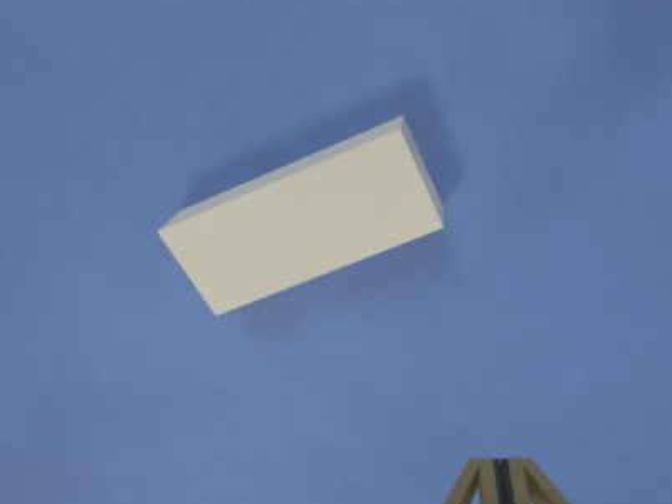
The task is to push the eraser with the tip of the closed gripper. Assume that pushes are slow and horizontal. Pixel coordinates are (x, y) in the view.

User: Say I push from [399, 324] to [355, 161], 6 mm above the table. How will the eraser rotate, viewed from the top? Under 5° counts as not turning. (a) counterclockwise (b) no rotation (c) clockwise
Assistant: a
